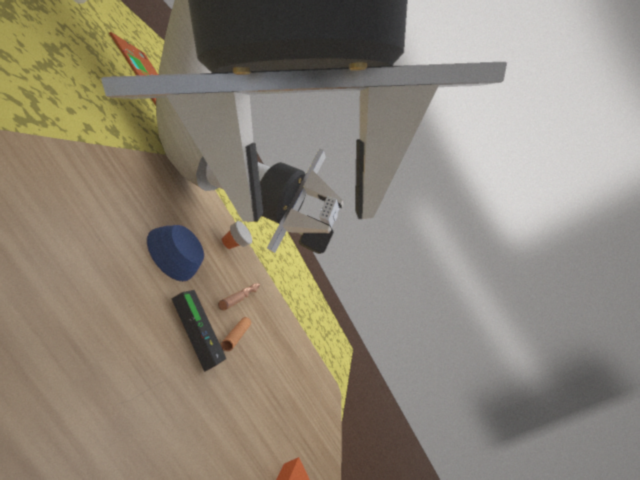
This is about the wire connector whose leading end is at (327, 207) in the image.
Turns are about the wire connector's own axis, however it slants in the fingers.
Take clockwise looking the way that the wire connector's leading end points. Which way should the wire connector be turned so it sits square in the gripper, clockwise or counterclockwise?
counterclockwise
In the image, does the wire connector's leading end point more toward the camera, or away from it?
toward
